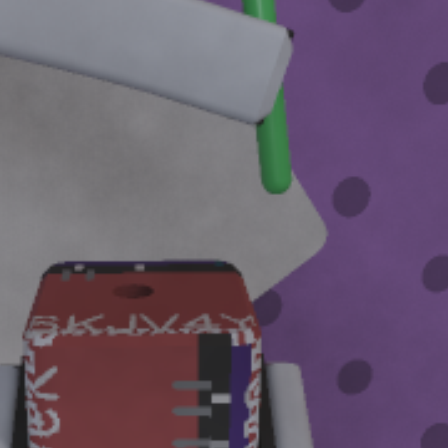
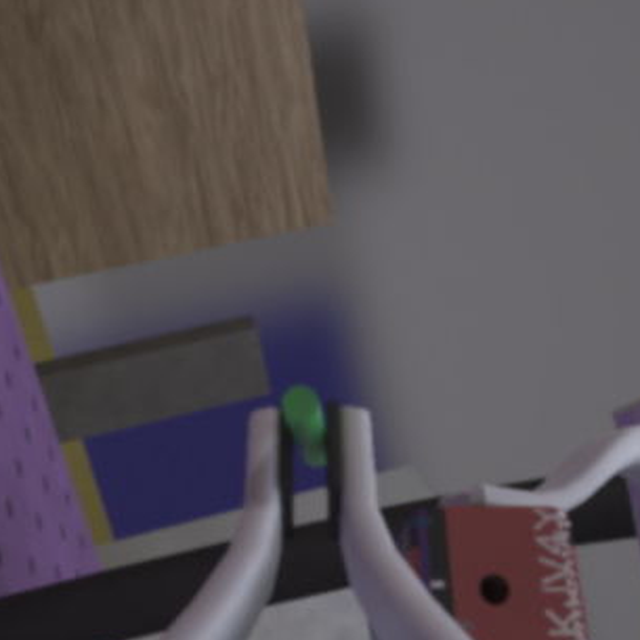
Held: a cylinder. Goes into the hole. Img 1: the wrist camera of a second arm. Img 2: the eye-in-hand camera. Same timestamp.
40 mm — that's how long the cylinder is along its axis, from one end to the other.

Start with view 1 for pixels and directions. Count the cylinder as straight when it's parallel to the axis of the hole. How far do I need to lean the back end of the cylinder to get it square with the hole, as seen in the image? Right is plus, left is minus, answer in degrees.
8°

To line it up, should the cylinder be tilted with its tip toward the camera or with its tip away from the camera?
Tilt it 5° with its tip away from the camera.

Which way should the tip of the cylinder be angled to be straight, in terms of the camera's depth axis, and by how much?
Away from the camera, 5°

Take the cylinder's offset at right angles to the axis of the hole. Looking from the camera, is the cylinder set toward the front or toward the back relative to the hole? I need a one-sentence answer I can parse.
It is set toward the back.

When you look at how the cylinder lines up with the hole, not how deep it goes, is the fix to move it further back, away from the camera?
No

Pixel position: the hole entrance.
(133, 291)

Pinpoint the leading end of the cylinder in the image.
(278, 194)

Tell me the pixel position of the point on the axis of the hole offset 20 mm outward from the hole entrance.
(131, 134)

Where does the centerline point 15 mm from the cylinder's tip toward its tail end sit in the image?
(268, 98)

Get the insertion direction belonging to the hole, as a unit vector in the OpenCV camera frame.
[0.01, 0.95, 0.30]

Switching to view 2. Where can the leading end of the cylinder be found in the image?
(317, 455)

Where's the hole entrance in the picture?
(494, 589)

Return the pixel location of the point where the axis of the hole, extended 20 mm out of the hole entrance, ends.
(526, 571)

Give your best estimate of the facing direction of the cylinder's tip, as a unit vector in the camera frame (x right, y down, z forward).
[0.07, 0.33, 0.94]

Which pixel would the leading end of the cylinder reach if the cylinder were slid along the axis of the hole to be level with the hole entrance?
(316, 463)

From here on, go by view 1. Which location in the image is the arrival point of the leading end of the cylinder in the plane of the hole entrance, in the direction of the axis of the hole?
(276, 225)

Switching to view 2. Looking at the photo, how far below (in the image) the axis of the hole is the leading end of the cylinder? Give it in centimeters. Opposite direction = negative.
-2.25

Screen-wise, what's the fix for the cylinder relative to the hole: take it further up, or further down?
Take it further down on the screen.
